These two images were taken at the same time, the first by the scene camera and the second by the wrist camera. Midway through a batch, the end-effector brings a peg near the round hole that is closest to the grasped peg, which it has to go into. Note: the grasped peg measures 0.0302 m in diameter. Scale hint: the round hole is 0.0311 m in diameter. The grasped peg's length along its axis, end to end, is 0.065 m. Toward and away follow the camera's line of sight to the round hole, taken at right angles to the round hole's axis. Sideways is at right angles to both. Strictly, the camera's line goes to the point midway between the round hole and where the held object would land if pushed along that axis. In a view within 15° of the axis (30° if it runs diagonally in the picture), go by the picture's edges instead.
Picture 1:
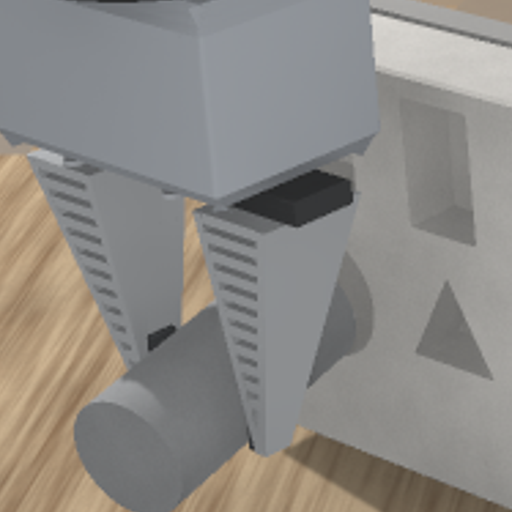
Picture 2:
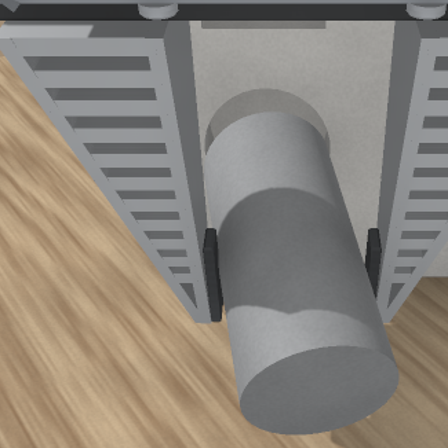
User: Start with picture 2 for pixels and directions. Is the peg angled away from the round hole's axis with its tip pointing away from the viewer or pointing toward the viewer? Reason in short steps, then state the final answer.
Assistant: If it were straight, the peg would be seen about 31° from end-on
It's seen about 39° from end-on
Its back end leans 39 - 31 = 8° away from the viewer, so its tip points toward the viewer
So: Toward

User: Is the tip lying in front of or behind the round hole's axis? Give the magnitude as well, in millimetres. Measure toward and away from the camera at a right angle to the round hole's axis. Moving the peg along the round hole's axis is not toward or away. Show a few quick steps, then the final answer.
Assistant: Picture 2: tip at (266, 168), round hole at (267, 150)
Picture 1: tip at (304, 307), round hole at (329, 295)
Let g be the gap along the axis, d the offset away from picture 2's camera, and s the offset to the right in picture 2
s ≈ 0.0 mm
In picture 2 it looks 3.9 mm out along the axis: 0.49 g + 0.87 d = 3.9
In picture 1 it looks 6.5 mm out along the axis: 0.81 g + 0.33 d - 0.48 s = 6.5
Solving: g = 8.0 mm, d = 0.0 mm
So: 0.0 mm

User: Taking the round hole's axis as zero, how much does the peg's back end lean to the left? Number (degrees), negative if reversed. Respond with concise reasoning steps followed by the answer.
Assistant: Tip at (266, 168)
50 mm back along its center line: (305, 331)
If it were straight, that would be at (260, 309)
The difference has a component of 46.8 px to the right
At about 5.14 px/mm, that's 46.8 / 5.14 = 9.1 mm
Its back end leans asin(9.1 / 50) = 10° that way, so its tip points to the left
So: -10
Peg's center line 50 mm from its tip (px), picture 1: (171, 421)
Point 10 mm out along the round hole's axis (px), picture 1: (298, 310)
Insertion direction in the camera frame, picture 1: [0.62, -0.27, 0.73]
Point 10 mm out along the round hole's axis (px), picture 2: (266, 172)
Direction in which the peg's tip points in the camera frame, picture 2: [-0.17, -0.83, 0.54]
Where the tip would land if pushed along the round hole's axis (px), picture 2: (267, 150)
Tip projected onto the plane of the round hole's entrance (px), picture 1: (329, 294)
